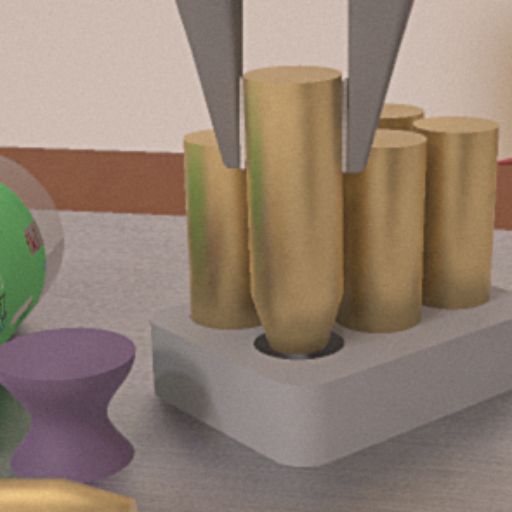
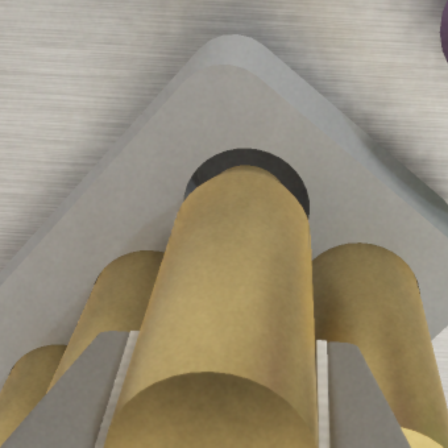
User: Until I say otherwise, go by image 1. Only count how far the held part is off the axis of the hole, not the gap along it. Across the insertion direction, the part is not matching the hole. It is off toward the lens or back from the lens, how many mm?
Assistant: Toward the lens, 1.0 mm.

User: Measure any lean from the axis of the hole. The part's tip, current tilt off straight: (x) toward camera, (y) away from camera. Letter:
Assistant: y

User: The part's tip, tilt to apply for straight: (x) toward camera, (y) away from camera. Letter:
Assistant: x

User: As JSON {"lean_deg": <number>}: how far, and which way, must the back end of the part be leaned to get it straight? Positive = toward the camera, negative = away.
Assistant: {"lean_deg": -2}
